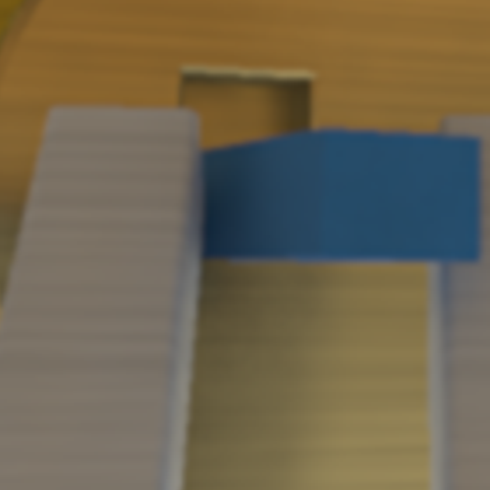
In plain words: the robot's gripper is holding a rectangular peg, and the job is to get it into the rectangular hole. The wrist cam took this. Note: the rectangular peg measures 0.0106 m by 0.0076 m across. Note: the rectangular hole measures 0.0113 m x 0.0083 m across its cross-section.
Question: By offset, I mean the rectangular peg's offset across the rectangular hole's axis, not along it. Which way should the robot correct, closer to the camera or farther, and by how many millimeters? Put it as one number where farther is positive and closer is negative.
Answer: +5.9 mm
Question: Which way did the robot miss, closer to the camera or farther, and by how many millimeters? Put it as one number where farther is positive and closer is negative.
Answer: -5.9 mm
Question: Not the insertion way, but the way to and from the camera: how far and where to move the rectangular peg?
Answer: 5.9 mm farther from the camera
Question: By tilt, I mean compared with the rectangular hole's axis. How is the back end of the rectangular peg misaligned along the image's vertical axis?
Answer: Tilted down
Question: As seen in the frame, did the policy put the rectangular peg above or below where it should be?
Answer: Below
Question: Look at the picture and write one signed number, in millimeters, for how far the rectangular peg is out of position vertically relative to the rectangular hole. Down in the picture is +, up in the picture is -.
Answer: +6.2 mm
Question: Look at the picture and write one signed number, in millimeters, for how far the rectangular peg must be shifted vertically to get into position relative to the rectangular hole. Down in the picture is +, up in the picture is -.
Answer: -6.2 mm
